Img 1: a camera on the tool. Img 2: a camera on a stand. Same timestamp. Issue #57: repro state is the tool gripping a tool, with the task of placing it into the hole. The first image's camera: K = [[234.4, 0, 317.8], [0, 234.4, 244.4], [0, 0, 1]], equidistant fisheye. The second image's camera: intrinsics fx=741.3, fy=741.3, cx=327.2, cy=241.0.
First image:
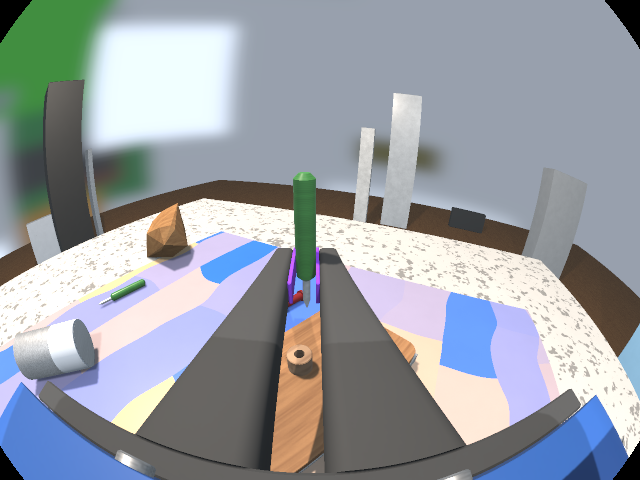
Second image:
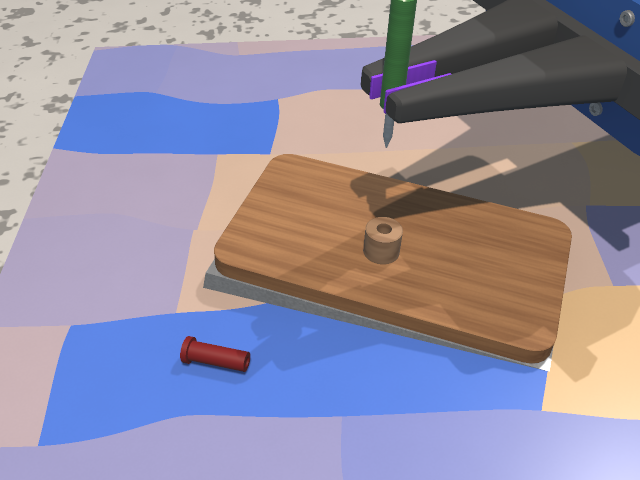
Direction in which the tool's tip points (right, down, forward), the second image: [-0.04, 0.72, 0.69]
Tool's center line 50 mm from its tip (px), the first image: [304, 186]
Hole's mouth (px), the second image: [384, 228]
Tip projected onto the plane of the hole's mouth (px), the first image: [308, 354]
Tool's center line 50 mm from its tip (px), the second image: [403, 4]
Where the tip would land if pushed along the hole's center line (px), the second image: [377, 220]
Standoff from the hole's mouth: 32 mm
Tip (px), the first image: [307, 307]
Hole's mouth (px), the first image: [299, 353]
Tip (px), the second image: [386, 147]

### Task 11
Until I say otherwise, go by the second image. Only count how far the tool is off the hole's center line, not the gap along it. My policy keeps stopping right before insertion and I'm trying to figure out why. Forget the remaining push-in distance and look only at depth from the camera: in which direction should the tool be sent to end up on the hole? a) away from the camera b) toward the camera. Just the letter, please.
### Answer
b
